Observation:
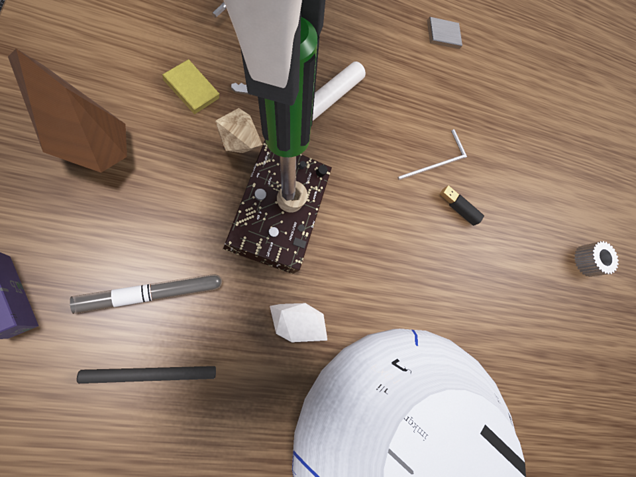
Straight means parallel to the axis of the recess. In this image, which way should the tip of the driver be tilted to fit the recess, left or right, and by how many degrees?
Left, 13.6 degrees
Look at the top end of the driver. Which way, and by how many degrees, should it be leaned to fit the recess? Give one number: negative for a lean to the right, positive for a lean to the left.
-13.6°
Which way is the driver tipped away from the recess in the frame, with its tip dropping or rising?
dropping
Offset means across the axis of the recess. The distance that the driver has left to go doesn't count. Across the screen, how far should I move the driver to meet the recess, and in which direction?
4.3 mm to the right
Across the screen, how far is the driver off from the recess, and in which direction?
4.3 mm to the left
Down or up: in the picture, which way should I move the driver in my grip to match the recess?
up
